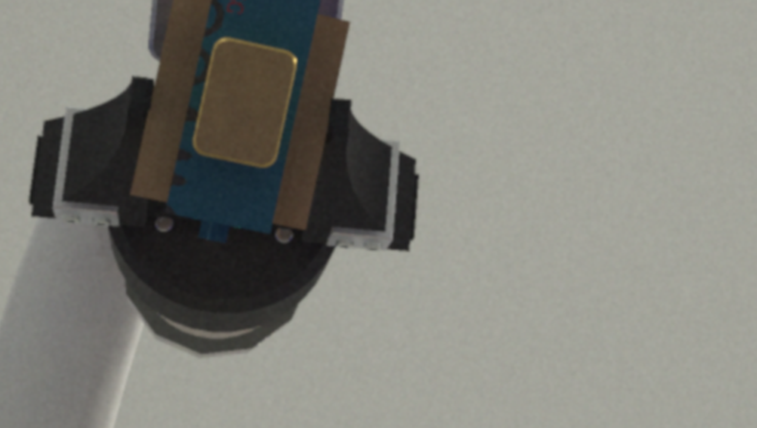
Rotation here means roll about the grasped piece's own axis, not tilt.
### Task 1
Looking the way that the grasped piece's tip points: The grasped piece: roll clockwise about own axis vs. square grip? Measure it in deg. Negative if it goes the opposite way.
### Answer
-6.1
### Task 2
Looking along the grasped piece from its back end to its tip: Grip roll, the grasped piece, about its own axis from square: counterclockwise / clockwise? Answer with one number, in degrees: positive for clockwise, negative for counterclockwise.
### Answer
-6.1
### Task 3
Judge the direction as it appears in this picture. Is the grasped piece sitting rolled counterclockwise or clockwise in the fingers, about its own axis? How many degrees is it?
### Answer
Clockwise, 6.1°
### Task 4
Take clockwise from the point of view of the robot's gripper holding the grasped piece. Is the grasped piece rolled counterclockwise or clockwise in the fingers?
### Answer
Counterclockwise
